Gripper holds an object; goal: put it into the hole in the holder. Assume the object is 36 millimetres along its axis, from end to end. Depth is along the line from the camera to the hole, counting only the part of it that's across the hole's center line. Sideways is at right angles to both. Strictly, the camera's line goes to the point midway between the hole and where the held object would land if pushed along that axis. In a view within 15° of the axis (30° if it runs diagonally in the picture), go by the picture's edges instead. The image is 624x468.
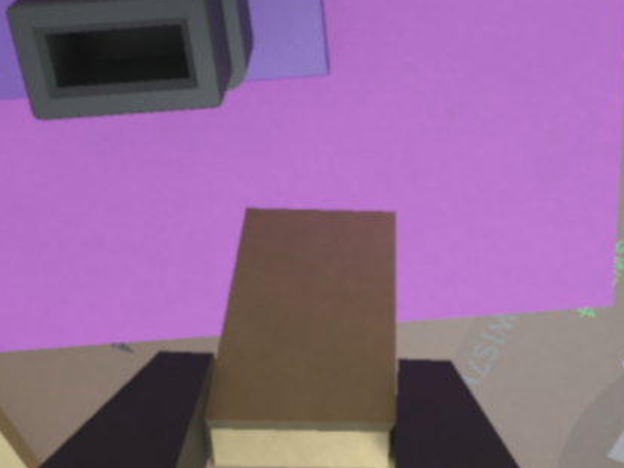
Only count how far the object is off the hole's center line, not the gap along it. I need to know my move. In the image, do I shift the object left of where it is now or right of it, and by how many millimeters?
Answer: Left of it, 30.0 mm
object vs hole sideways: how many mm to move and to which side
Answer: 30.0 mm, left
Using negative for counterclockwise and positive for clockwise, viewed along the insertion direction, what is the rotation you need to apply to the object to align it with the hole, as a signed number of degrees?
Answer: -5°
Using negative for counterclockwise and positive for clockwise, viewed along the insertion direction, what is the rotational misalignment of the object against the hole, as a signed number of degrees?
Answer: +5°
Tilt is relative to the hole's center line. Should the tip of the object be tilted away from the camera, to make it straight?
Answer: Yes
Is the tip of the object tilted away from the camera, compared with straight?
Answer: No
